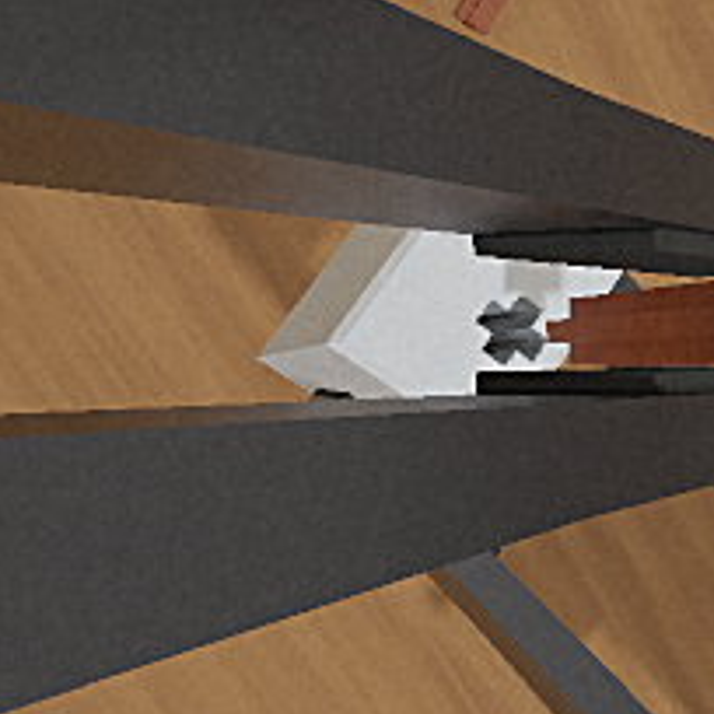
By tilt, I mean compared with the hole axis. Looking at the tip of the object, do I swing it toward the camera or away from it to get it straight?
Toward

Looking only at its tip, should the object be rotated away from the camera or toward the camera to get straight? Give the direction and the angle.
Toward the camera, 3°

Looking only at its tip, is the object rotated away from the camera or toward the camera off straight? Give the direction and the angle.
Away from the camera, 3°

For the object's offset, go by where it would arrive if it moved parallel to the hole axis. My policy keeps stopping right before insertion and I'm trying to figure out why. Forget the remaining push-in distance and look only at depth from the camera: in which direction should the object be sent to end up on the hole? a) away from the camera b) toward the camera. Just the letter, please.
b

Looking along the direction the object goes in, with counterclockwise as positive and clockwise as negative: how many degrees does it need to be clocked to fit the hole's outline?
-36°

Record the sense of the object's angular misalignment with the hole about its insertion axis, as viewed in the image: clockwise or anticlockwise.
anticlockwise

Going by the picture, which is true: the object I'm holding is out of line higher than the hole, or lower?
lower
